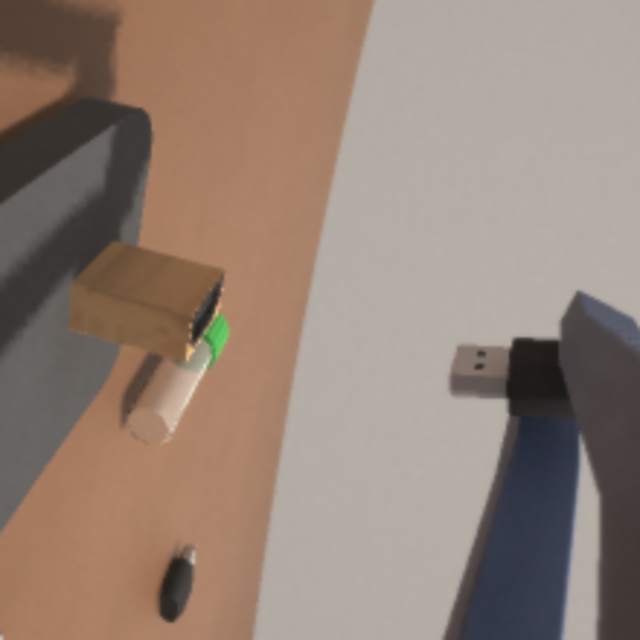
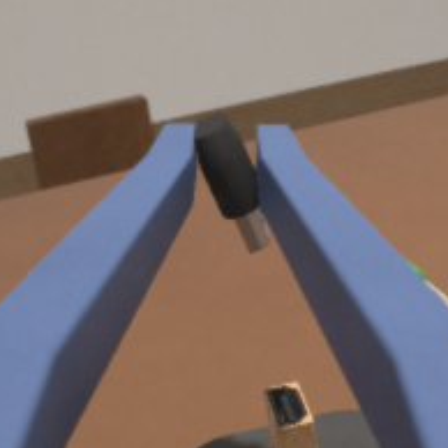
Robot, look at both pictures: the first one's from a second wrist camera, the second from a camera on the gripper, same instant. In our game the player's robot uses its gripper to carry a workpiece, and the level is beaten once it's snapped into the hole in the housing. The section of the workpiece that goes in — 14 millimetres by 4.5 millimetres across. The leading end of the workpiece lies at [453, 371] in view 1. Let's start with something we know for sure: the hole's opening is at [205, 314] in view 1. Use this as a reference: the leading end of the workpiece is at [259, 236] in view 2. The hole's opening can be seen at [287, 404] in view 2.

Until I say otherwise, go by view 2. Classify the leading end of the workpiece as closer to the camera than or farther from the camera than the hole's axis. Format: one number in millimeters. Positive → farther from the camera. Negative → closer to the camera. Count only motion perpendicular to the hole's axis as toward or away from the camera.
+2.9
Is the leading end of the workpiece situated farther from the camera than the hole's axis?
yes
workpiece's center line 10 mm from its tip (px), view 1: [515, 375]
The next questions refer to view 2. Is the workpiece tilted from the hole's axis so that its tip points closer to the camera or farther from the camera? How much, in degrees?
2.7 degrees farther
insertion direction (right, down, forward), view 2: [0.17, 0.95, 0.24]
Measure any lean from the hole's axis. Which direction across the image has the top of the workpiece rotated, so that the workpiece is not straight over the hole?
Left
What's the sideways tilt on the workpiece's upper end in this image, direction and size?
Left, 13.6°
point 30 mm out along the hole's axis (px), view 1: [387, 363]
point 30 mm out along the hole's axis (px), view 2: [268, 287]
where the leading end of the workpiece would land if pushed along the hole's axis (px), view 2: [285, 398]
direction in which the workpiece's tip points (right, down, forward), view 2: [0.40, 0.88, 0.27]
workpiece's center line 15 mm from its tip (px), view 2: [231, 174]
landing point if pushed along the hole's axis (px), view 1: [211, 306]
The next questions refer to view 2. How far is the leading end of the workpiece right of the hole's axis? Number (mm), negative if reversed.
-0.2
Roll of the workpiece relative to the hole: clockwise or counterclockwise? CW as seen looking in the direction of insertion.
clockwise
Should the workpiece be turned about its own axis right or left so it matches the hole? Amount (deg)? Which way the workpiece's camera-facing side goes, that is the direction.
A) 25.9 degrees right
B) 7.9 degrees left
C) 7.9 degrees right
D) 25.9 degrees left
C
